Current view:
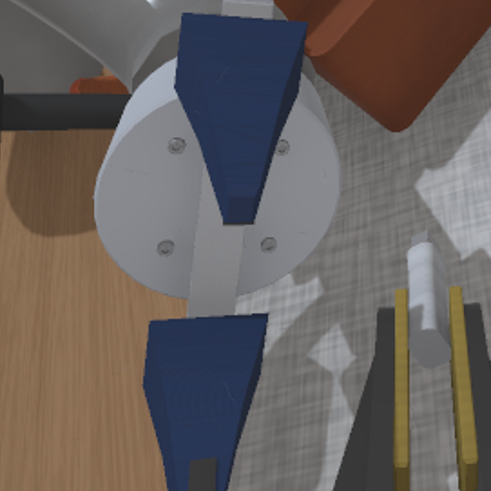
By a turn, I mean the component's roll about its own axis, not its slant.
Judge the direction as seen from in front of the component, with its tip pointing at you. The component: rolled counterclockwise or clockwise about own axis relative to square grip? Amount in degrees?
29° clockwise
